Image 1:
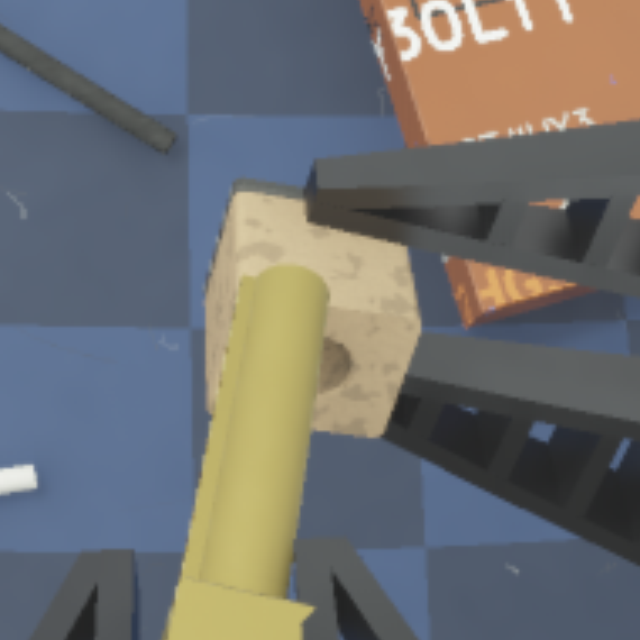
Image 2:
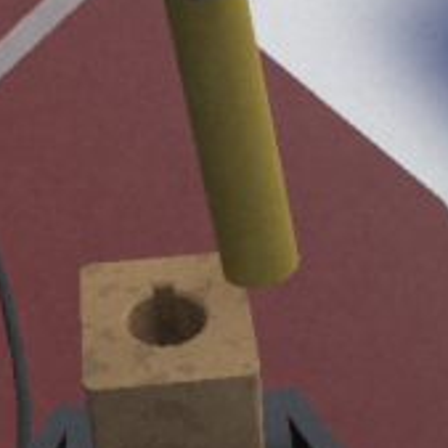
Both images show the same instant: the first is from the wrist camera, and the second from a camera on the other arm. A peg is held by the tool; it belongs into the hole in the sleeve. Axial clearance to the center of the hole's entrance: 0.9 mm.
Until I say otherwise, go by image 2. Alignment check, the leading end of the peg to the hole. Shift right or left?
left

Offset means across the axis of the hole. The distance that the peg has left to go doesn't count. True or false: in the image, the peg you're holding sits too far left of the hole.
False

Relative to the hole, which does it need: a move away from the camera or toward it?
toward

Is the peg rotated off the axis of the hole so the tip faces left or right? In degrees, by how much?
right, 7°

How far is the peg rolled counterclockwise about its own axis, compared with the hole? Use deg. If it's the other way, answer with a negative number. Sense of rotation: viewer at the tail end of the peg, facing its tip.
1

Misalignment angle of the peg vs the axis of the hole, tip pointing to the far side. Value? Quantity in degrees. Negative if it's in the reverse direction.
-8

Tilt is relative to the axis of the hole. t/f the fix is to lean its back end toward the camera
true
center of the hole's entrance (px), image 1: x=313, y=368
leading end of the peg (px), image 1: x=291, y=291
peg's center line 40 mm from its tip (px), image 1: x=242, y=582
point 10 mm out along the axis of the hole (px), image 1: x=319, y=428
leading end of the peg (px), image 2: x=261, y=269
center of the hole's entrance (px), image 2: x=165, y=317
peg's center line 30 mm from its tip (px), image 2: x=210, y=21
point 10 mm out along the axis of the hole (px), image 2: x=158, y=244
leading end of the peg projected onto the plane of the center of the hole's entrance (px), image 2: x=261, y=276
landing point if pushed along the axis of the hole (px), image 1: x=290, y=285

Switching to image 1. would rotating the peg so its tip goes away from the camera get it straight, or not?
yes

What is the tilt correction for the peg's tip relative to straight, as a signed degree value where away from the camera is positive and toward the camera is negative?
+4°
